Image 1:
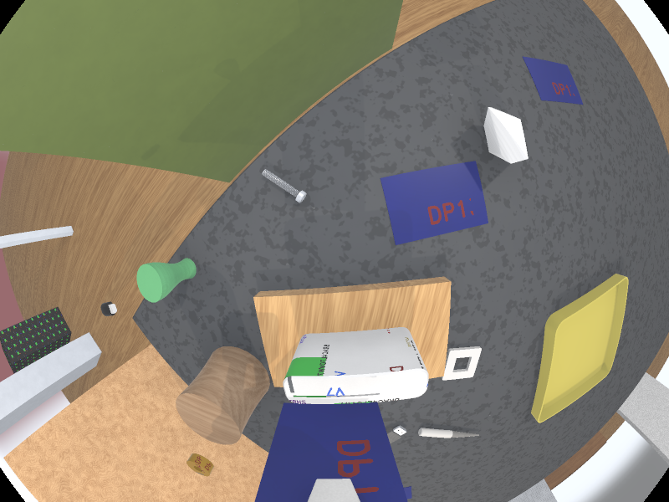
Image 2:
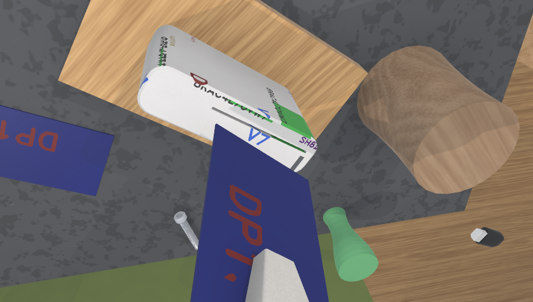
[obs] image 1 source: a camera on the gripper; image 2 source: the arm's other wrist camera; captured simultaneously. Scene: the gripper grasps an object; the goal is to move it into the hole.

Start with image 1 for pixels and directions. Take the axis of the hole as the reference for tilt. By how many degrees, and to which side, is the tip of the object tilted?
4.2° to the left
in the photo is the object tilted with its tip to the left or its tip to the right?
left
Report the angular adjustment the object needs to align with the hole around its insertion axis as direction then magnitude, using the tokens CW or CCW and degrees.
CCW 5.1
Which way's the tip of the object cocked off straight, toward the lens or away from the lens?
Away
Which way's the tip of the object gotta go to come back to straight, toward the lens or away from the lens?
Toward
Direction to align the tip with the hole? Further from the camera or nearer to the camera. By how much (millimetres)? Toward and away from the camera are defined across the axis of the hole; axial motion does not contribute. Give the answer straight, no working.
Further, 4.0 mm
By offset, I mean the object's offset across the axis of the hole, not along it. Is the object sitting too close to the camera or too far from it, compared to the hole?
Too close
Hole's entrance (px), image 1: (335, 396)
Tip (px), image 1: (330, 404)
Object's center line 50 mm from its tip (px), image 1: (330, 469)
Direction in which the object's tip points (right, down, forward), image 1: [-0.01, -0.01, 1.00]
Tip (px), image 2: (264, 153)
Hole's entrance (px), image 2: (261, 131)
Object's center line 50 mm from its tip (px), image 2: (267, 240)
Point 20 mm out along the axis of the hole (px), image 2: (269, 155)
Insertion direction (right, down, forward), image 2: [-0.17, -0.55, 0.82]
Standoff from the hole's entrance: 12.0 mm
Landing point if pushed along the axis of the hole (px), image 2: (260, 139)
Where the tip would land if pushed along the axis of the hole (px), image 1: (332, 391)
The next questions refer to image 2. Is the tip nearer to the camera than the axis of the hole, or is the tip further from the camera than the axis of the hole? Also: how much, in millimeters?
Further, 4.2 mm
